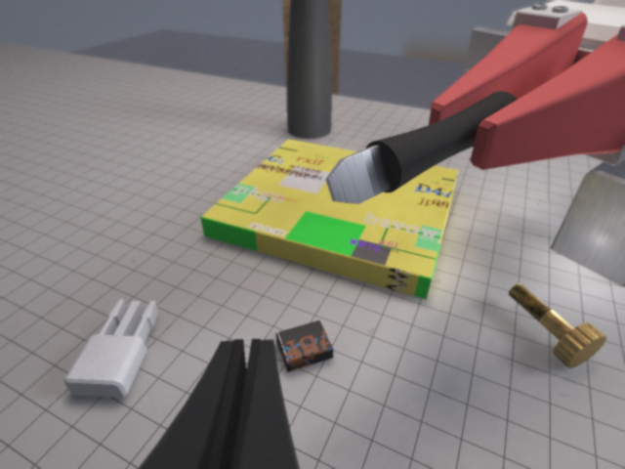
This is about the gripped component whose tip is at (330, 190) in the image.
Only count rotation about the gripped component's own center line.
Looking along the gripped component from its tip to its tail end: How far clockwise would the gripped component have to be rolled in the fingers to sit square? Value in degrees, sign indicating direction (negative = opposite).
27

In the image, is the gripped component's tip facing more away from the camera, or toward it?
toward
